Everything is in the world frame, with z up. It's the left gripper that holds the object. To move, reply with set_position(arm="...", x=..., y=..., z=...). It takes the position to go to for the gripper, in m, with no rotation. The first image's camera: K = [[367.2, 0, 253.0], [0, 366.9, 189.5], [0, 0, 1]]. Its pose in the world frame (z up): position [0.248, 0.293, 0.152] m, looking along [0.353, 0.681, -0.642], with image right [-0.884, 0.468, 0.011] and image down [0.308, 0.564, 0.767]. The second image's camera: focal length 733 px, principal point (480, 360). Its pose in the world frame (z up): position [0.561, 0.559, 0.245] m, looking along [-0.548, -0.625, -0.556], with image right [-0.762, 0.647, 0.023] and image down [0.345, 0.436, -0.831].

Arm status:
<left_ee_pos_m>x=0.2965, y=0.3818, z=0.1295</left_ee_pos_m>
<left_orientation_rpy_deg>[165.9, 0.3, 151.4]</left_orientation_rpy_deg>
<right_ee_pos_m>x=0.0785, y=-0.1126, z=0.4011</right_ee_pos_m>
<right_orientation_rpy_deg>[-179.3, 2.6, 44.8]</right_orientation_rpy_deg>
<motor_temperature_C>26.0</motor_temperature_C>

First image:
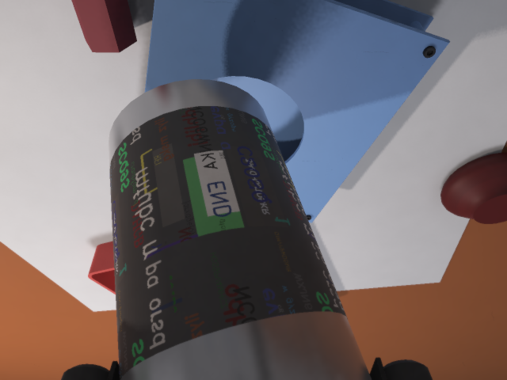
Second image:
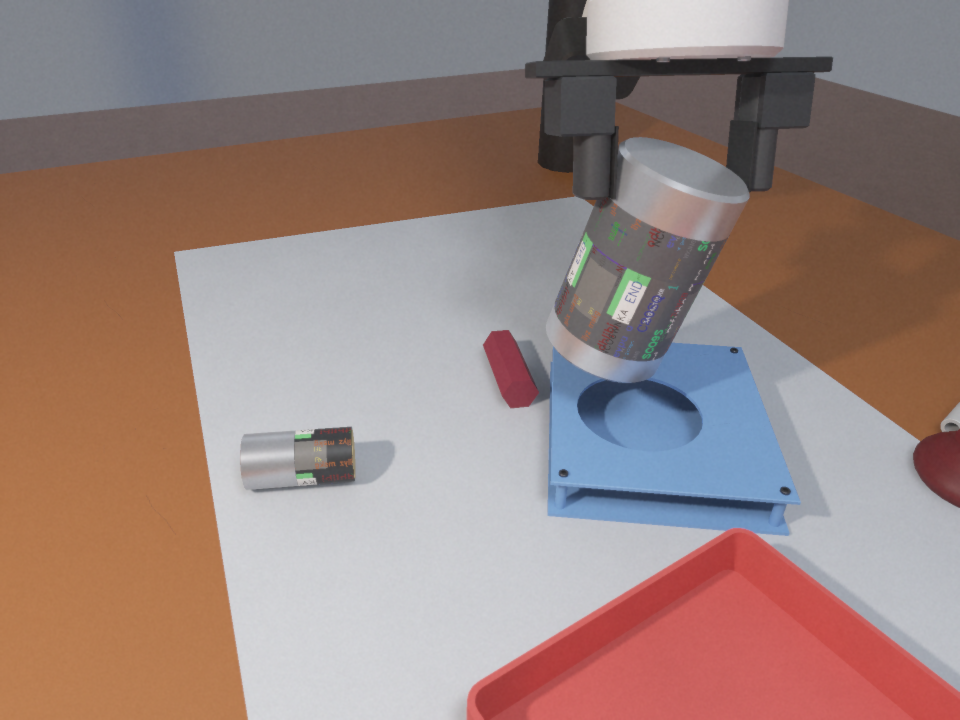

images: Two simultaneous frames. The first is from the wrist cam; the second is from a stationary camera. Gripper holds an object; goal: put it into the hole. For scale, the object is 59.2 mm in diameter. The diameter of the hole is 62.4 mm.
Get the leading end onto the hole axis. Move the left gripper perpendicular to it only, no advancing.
set_position(arm="left", x=0.2917, y=0.4075, z=0.1295)
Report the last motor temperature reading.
26.0 C
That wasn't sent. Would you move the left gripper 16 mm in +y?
set_position(arm="left", x=0.2965, y=0.3978, z=0.1295)
